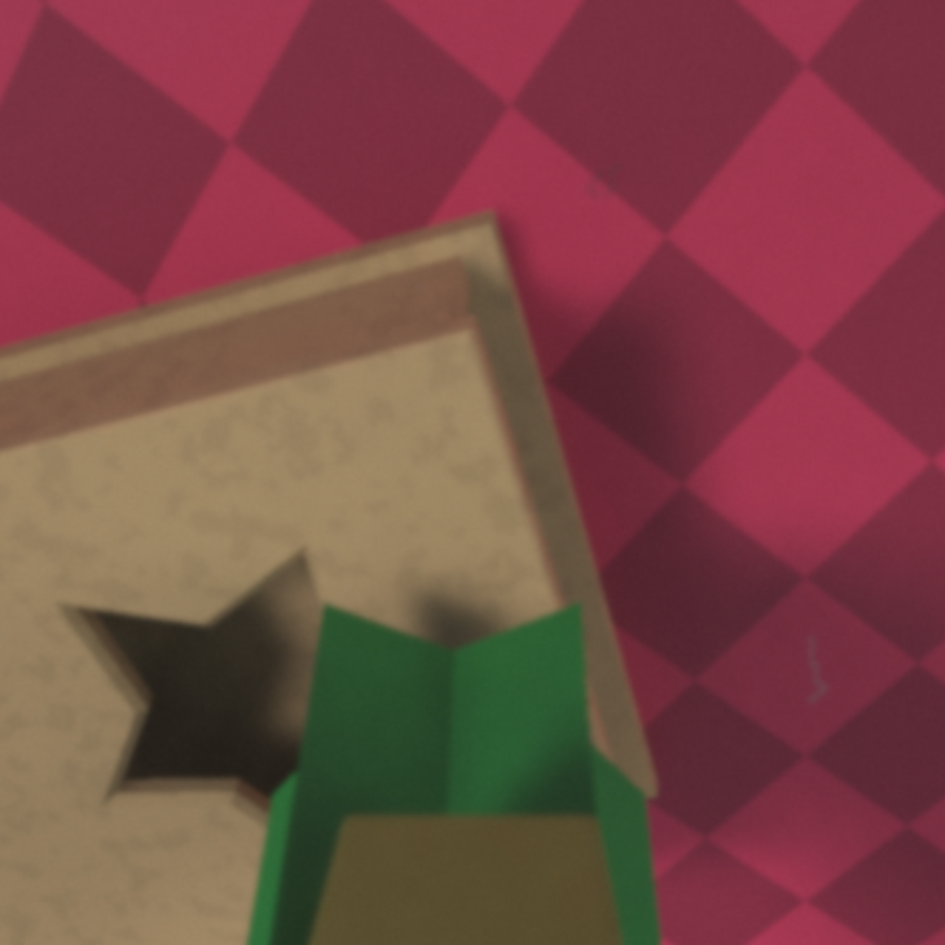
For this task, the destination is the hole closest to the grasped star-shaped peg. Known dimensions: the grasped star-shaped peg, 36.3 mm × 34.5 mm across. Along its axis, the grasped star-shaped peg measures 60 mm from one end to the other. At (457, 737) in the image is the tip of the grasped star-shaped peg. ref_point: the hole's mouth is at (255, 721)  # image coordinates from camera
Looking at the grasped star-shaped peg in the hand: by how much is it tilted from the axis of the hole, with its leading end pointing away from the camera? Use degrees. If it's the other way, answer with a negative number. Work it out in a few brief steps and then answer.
Leading end at (457, 737)
10 mm back along its center line: (455, 803)
If it were straight, that would be at (447, 808)
The difference has a component of 5.8 px nearer to the camera
At about 8.2 px/mm, that's 5.8 / 8.2 = 0.7 mm
Its back end leans asin(0.7 / 10) = 4° that way, so its leading end points further from the camera
Answer: 4

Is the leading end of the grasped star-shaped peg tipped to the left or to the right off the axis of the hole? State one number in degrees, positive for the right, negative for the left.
-3

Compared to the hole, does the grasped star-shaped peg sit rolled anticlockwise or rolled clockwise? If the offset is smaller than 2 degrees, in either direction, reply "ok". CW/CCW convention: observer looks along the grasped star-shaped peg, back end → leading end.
Clockwise

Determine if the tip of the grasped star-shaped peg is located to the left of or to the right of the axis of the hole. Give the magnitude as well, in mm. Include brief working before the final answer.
Leading end at (457, 737), hole at (255, 721)
Gap along the axis ≈ 8.2 mm
Pushed straight in, it lands at (464, 684)
Its miss has a component of 197.0 px to the right
Scale that way ≈ 10.03 px/mm
Offset = 197.0 / 10.03 = 19.6 mm
Answer: Right, 19.6 mm

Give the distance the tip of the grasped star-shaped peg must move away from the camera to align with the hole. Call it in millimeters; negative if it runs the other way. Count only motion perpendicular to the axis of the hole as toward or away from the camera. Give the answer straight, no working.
10.7

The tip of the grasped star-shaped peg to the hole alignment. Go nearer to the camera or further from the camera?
Further
